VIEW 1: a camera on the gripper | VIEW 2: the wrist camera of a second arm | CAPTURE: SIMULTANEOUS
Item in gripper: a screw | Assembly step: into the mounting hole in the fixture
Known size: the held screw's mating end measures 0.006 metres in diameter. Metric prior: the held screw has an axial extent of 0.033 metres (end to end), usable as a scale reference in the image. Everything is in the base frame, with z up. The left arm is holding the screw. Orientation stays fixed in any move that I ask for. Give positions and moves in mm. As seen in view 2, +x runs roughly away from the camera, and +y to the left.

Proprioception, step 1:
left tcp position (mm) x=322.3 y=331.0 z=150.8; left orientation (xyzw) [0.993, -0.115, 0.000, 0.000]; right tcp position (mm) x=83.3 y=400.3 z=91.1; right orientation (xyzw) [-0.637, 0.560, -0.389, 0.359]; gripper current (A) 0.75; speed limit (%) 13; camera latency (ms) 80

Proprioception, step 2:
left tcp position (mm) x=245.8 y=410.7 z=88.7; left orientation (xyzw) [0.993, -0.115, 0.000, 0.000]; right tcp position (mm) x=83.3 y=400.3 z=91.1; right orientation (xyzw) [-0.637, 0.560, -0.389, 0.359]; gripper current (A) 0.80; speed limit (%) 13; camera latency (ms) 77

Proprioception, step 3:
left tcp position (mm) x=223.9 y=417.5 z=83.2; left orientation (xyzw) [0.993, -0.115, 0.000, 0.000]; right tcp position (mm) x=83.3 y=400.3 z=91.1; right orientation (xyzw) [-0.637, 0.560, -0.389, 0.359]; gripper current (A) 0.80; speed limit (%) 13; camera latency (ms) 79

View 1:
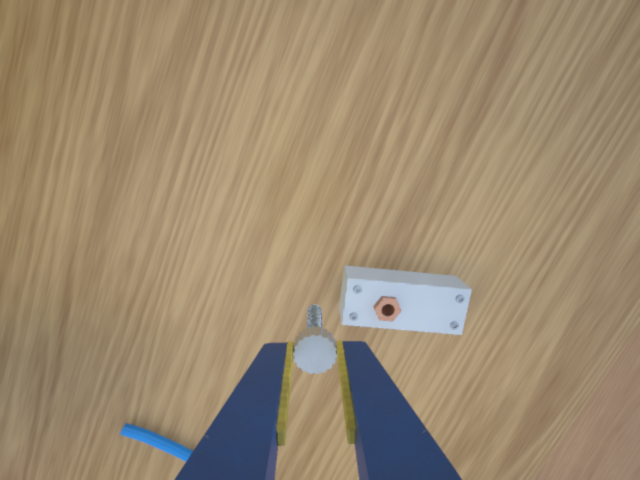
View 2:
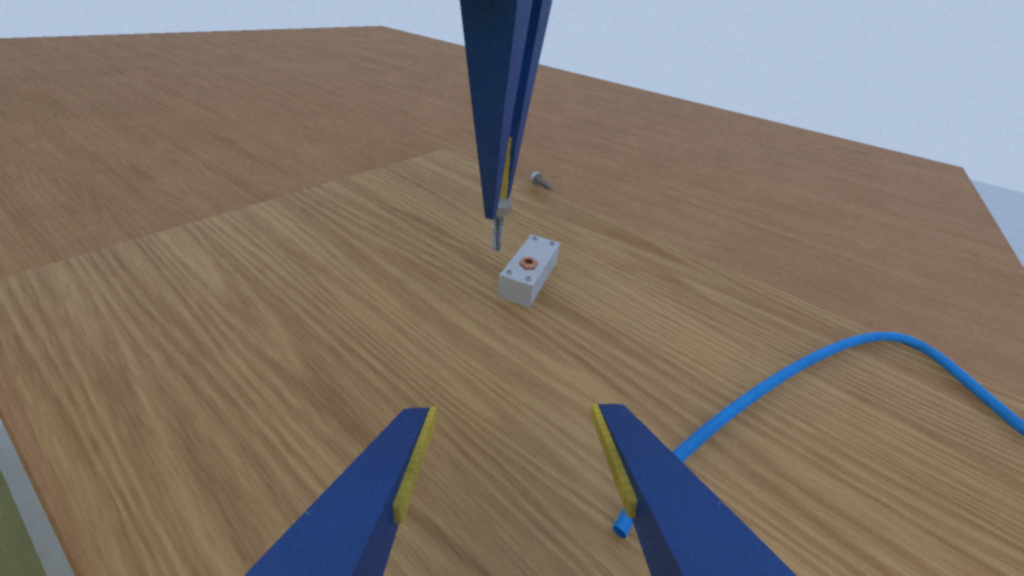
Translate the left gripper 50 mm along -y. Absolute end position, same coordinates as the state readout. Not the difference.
x=223.9 y=367.5 z=83.2
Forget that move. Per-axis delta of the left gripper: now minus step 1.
x=-98.4 y=86.5 z=-67.6
